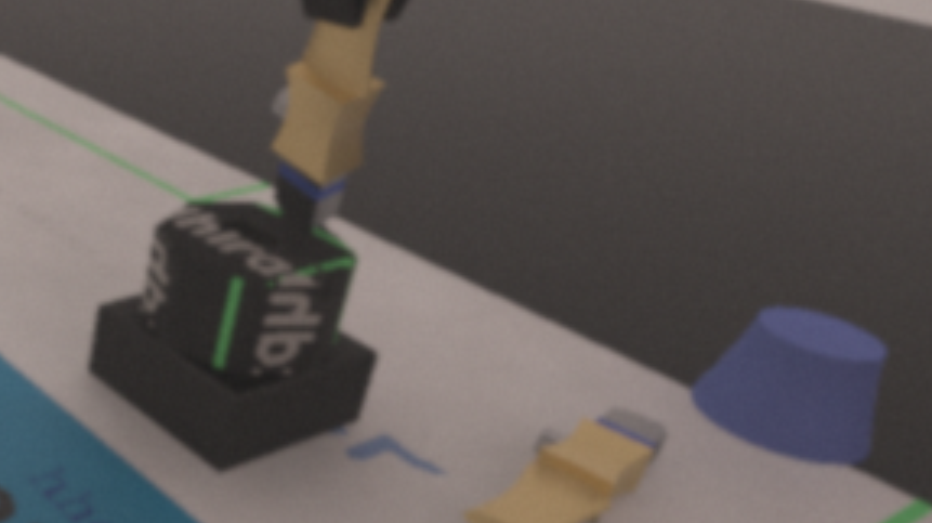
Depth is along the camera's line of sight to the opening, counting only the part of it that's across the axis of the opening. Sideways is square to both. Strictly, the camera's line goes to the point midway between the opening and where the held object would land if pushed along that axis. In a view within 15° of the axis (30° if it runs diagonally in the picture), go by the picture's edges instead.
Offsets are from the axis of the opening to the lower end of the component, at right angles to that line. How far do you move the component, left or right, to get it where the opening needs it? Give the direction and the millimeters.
10.3 mm left
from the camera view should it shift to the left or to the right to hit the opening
to the left
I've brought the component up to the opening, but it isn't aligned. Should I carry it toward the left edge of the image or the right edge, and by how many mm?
The left edge, 10.3 mm
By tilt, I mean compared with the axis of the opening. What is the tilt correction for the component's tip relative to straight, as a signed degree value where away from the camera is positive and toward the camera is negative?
-19°
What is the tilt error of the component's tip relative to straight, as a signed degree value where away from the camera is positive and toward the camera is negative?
+19°
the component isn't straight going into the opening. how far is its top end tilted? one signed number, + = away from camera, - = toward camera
-19°
